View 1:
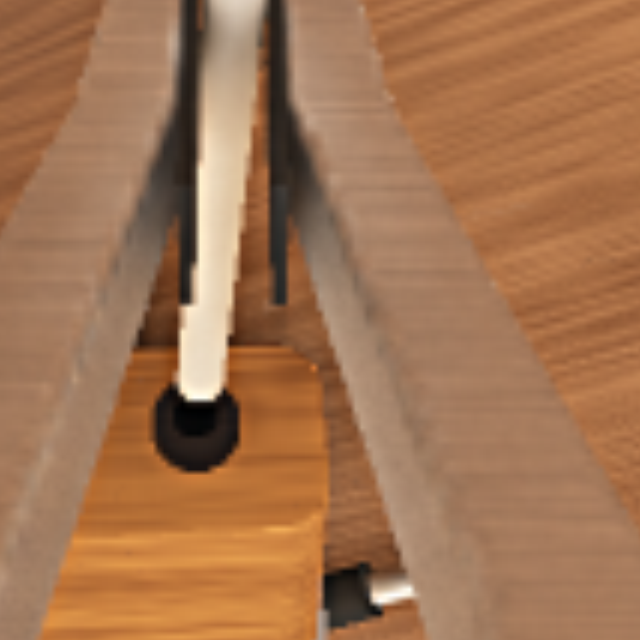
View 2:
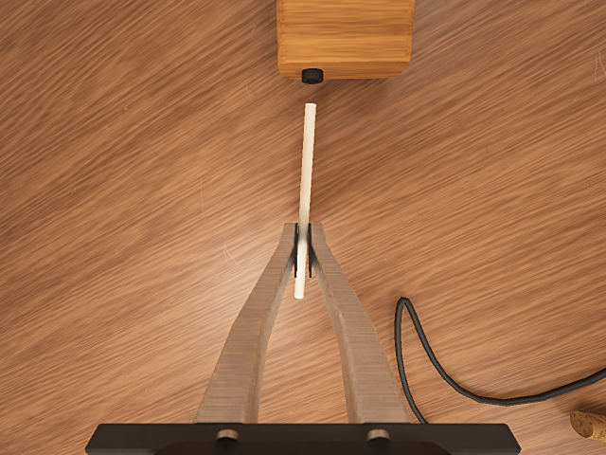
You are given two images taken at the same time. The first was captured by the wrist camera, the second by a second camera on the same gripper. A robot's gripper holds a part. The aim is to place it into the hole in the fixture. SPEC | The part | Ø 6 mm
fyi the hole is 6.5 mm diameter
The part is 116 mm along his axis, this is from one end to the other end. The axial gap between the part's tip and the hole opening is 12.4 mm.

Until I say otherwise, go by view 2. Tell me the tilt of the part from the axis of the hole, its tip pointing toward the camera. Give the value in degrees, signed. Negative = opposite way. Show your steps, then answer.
If it were straight, the part would be seen about 79° from end-on
It's seen about 77° from end-on
Its rear end leans 79 - 77 = 2° toward the camera, so its tip points away from the camera
Final answer: -2
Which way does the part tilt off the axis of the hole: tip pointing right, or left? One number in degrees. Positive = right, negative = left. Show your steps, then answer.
Tip at (310, 104)
50 mm back along its center line: (305, 194)
If it were straight, that would be at (310, 194)
The difference has a component of 4.8 px left
At about 1.66 px/mm, that's 4.8 / 1.66 = 2.9 mm
Its rear end leans asin(2.9 / 50) = 3° that way, so its tip points right
Final answer: 3
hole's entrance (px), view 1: (195, 416)
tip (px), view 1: (200, 381)
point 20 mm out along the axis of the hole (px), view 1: (193, 340)
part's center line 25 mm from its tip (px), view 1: (209, 281)
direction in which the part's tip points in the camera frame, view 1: [-0.06, 0.65, 0.75]
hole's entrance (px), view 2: (312, 81)
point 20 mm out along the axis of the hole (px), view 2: (311, 119)
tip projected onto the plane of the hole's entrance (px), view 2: (310, 80)
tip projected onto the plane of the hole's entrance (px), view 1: (201, 426)
